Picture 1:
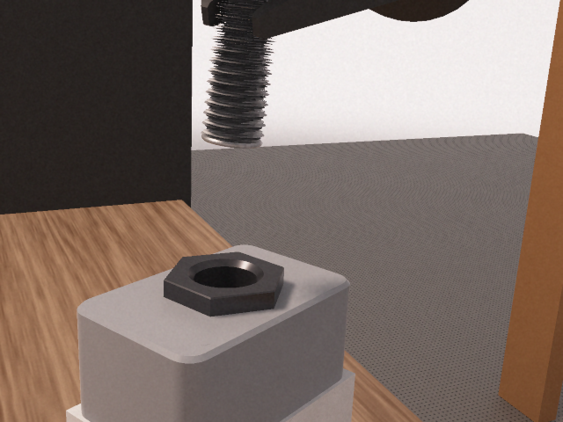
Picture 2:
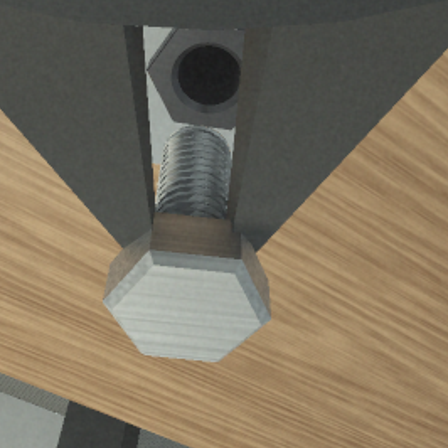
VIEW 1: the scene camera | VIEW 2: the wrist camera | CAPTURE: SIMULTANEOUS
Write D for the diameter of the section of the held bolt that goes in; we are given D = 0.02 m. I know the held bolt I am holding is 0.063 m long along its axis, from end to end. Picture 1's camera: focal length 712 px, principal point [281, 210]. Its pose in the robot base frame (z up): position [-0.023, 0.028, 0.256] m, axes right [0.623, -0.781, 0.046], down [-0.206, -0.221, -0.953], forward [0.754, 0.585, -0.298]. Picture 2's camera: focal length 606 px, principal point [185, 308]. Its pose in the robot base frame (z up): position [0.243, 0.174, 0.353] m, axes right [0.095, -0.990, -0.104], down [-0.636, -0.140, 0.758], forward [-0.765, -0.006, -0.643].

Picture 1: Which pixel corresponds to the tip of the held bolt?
[231, 142]

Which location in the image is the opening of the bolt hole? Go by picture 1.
[225, 272]

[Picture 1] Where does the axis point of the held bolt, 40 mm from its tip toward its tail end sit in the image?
[247, 10]

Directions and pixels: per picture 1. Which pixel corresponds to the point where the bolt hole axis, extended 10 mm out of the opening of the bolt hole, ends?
[226, 244]

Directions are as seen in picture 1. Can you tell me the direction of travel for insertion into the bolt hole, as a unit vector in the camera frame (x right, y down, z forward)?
[-0.05, 0.95, 0.30]

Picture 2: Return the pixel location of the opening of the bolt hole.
[208, 79]

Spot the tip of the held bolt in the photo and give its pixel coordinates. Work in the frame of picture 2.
[196, 155]

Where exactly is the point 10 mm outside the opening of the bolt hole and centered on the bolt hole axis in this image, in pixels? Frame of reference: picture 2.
[206, 95]

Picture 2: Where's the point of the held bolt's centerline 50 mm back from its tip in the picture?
[189, 274]

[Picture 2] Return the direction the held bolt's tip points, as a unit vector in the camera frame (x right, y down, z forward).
[0.05, -0.71, 0.70]

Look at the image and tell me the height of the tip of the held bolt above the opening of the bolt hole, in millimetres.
44 mm

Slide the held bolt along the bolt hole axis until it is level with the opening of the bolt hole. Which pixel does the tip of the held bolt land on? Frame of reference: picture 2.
[208, 75]

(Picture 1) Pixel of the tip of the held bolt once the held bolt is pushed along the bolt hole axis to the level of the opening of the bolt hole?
[228, 271]

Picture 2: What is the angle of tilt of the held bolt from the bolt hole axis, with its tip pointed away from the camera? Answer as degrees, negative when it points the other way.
4.6

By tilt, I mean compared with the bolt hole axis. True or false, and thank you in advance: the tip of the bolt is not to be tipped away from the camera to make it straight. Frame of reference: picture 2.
True

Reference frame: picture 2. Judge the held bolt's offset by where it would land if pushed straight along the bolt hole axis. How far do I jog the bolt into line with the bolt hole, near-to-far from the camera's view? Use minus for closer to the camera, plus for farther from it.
+1 mm

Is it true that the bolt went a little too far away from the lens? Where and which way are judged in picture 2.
No

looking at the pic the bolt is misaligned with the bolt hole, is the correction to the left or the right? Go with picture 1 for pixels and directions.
to the left
